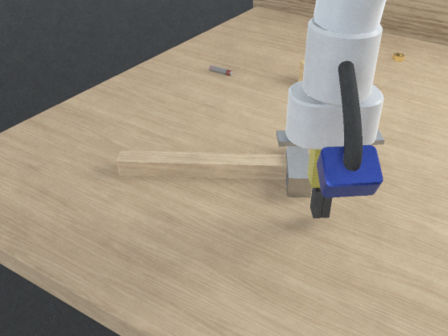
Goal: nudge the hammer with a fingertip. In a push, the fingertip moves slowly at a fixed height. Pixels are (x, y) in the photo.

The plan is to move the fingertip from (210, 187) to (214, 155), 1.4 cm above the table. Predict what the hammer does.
It slides, and turns clockwise by about 20° (seen from above).
